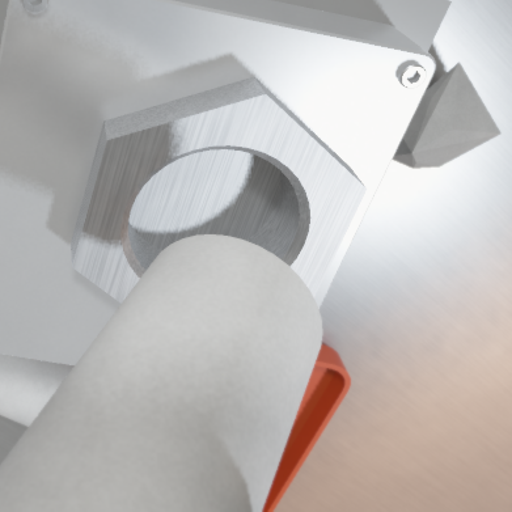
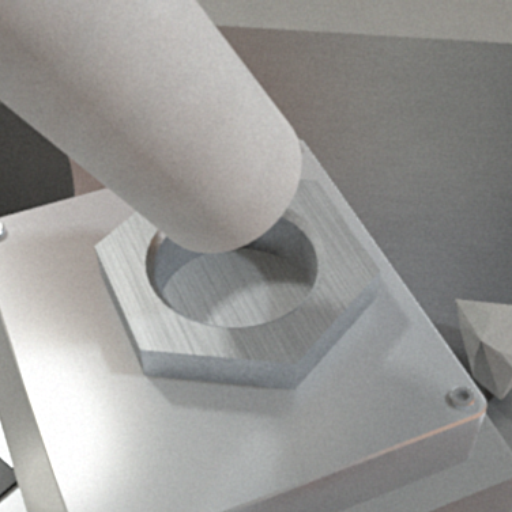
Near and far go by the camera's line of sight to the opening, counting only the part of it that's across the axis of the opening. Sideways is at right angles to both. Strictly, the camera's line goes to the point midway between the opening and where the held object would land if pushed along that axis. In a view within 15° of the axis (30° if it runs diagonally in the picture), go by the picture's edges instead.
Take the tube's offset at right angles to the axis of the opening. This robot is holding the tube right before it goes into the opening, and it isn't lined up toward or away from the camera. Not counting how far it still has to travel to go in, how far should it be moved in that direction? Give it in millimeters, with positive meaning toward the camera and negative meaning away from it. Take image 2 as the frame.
-3 mm
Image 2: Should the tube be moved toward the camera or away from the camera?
away from the camera
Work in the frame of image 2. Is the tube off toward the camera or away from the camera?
toward the camera
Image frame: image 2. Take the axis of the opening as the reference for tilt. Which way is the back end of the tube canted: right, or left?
It's canted left.
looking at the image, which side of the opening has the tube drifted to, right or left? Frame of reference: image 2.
left
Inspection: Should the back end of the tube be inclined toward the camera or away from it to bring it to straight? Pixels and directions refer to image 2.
The back end should be inclined 17° away from the camera.
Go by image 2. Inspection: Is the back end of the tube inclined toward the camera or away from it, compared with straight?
The back end is inclined 17° toward the camera.
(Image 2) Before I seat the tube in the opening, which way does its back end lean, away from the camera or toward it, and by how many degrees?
Toward the camera, by 17 degrees.
